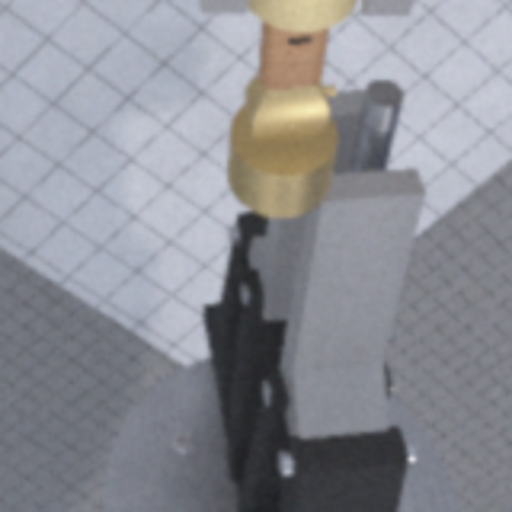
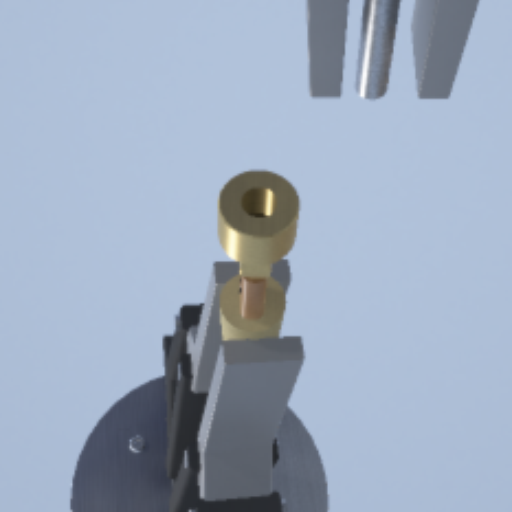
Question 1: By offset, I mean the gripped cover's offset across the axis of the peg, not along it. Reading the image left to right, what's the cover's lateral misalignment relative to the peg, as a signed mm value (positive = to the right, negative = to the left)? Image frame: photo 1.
-13.5 mm
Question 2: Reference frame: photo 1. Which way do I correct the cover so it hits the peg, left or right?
right
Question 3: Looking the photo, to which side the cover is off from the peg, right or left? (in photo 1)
Left
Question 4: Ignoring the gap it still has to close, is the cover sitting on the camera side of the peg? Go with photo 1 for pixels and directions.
Yes
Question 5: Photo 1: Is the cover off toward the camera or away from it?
toward
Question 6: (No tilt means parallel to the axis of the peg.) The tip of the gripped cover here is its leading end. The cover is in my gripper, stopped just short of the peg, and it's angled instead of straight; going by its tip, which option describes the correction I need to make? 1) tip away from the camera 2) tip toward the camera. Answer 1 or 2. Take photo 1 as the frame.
2
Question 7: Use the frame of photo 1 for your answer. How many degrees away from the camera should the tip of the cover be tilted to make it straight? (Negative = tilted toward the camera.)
-4°
